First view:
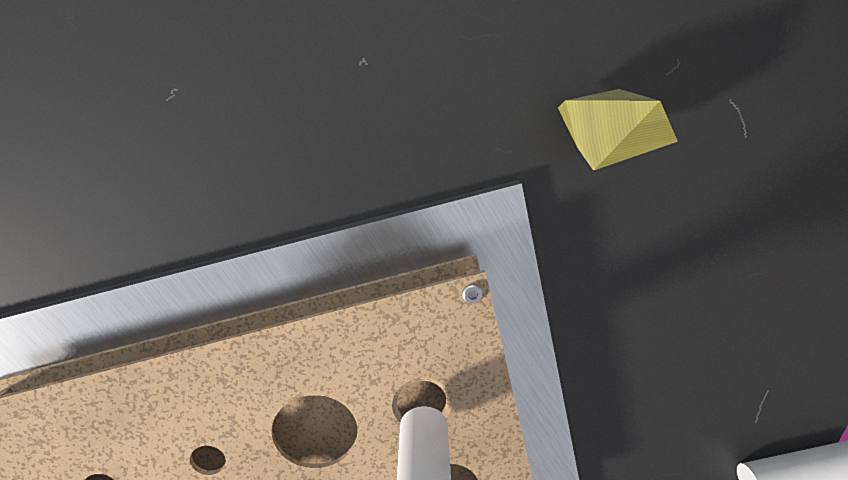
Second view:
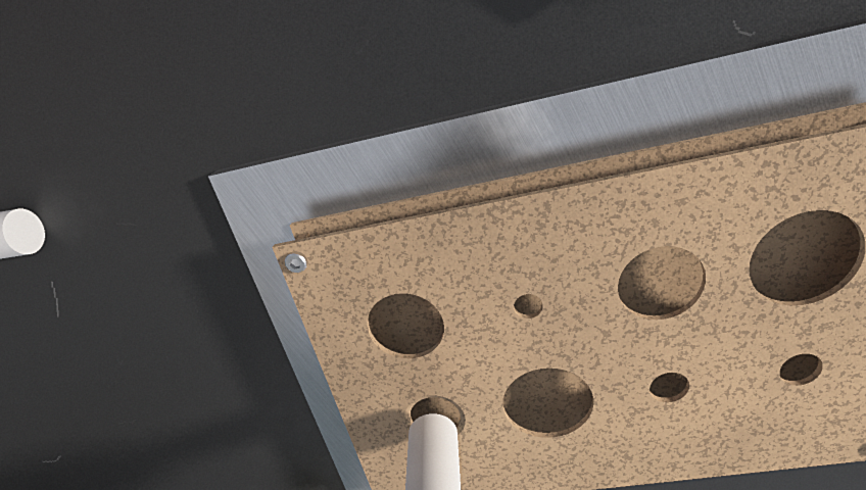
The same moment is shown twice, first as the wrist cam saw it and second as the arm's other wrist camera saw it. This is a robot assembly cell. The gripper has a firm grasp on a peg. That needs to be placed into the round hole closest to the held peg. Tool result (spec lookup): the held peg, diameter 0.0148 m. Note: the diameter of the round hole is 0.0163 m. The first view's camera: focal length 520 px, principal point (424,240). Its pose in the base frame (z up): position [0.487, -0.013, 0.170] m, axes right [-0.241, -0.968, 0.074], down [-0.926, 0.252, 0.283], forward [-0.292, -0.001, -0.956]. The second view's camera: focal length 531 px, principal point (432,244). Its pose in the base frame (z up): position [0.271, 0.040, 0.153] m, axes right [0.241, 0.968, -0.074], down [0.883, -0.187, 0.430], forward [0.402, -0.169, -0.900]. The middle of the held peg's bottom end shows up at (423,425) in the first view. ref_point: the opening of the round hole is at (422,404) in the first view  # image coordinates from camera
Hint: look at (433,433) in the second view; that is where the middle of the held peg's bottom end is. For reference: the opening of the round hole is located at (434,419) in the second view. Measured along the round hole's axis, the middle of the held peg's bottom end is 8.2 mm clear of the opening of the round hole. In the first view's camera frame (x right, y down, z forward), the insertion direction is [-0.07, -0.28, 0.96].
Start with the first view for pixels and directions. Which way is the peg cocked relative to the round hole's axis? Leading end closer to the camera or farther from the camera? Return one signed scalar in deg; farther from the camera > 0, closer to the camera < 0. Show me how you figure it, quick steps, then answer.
If it were straight, the peg would be seen about 36° from end-on
It's seen about 41° from end-on
Its tail end leans 41 - 36 = 5° farther from the camera, so its leading end points closer to the camera
=> -5

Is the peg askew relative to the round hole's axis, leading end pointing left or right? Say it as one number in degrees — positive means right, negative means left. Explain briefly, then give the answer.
Leading end at (423,425)
10 mm back along its center line: (423,449)
If it were straight, that would be at (426,447)
The difference has a component of 2.8 px left
At about 3.42 px/mm, that's 2.8 / 3.42 = 0.8 mm
Its tail end leans asin(0.8 / 10) = 5° that way, so its leading end points right
=> 5

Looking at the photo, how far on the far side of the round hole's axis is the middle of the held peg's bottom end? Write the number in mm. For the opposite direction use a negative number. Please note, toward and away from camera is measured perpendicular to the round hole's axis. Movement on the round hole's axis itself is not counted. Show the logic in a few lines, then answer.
The first view: leading end at (423,425), round hole at (422,404)
The second view: leading end at (433,433), round hole at (434,419)
Let g be the gap along the axis, d the offset away from the first view's camera, and s the offset to the right in the first view
s ≈ -0.2 mm
In the first view it looks 6.4 mm out along the axis: 0.56 g + 0.83 d = 6.4
In the second view it looks 4.2 mm out along the axis: 0.69 g - 0.71 d + 0.13 s = 4.2
Solving: g = 8.3 mm, d = 2.1 mm
=> 2.1
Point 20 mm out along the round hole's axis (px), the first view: (427,445)
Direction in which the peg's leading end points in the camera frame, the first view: [0.00, -0.36, 0.93]
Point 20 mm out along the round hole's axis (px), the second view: (429,470)
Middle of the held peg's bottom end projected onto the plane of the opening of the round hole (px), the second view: (434,414)
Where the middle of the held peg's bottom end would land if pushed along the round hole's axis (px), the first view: (422,410)
